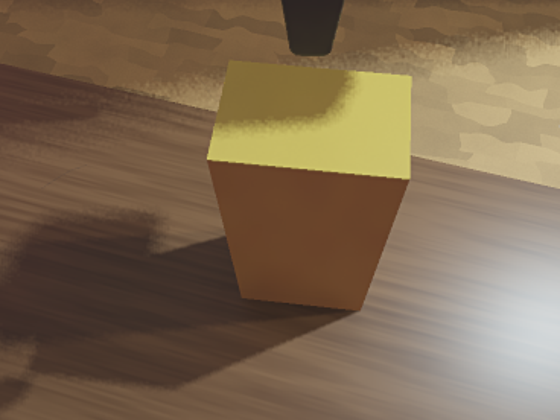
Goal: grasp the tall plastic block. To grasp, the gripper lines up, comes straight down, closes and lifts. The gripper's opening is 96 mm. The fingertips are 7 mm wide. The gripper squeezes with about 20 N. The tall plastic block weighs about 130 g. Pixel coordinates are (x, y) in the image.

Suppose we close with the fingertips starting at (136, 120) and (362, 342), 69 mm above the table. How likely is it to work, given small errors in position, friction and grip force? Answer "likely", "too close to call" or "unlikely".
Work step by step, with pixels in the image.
Way in: clear.
The fingers overlap it by 28 mm from their tips.
They meet a corner or a slope.
That's too steep for friction to hold.
Answer: unlikely
